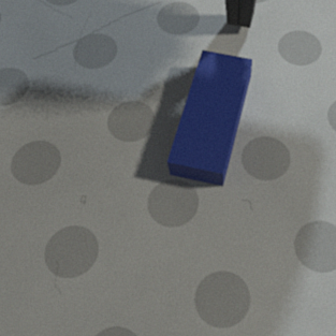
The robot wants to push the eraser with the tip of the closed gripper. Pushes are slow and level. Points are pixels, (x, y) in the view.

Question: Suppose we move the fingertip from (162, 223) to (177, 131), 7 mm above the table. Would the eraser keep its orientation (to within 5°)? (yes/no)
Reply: no
